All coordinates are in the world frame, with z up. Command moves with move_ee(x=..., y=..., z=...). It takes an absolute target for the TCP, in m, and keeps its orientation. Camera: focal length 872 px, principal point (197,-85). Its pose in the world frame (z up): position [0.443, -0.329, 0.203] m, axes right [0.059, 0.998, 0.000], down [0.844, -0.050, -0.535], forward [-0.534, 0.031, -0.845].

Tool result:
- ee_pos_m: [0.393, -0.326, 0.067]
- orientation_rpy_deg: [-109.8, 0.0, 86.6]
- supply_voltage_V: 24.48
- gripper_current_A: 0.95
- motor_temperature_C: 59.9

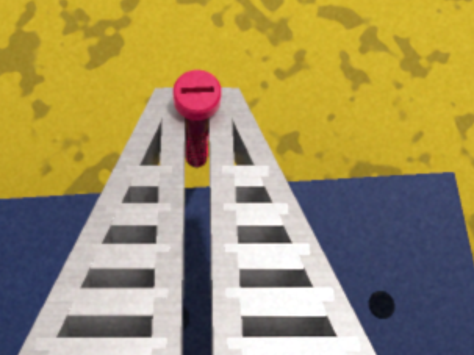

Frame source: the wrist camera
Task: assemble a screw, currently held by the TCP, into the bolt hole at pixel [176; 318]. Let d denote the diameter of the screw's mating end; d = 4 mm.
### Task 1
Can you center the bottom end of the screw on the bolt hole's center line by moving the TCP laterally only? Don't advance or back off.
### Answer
move_ee(x=0.418, y=-0.331, z=0.067)
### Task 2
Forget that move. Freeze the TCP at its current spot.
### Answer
move_ee(x=0.393, y=-0.326, z=0.067)
